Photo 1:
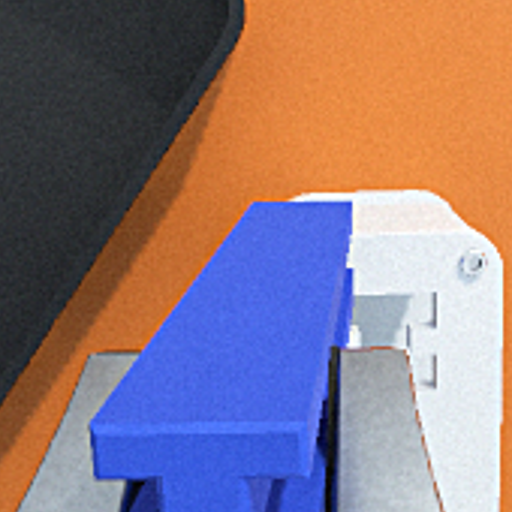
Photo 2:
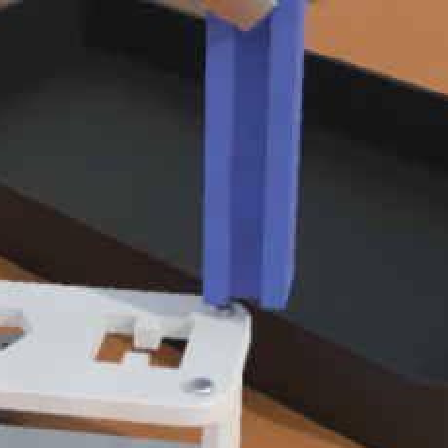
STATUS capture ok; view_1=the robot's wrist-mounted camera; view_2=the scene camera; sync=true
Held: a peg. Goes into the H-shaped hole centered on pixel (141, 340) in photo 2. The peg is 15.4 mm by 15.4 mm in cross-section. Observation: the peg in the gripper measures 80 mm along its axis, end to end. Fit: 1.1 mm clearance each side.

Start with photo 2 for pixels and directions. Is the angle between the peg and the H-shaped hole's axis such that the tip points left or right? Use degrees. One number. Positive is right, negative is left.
-0.1
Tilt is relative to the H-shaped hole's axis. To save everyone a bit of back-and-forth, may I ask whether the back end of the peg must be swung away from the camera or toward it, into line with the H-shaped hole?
Toward
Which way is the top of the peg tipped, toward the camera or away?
away
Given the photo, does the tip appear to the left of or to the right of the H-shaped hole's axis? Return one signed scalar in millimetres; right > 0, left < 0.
20.1
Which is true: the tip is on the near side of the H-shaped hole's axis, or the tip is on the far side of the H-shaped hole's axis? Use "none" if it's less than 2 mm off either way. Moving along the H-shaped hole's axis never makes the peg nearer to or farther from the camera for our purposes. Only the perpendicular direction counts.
far side
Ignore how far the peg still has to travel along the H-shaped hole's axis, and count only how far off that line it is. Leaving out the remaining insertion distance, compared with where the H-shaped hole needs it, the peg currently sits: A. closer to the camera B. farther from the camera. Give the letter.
B
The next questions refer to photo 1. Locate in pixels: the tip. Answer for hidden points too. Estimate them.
(304, 248)
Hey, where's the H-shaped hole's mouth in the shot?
(385, 344)
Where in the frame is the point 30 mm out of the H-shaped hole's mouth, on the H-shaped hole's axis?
(415, 416)
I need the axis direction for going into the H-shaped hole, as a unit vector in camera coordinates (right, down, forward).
[-0.14, -0.22, 0.97]
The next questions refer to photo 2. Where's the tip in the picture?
(248, 292)
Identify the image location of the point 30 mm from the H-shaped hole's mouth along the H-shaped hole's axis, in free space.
(139, 197)
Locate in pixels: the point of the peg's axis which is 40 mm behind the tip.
(254, 85)
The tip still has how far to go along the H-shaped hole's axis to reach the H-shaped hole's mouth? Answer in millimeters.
4.2 mm
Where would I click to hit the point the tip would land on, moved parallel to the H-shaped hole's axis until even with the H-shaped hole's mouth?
(247, 311)
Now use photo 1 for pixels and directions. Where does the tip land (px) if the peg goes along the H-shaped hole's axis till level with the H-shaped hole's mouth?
(303, 242)
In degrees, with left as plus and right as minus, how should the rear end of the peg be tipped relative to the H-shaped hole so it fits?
-8.0°
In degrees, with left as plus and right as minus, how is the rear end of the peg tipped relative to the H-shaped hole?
+8.0°
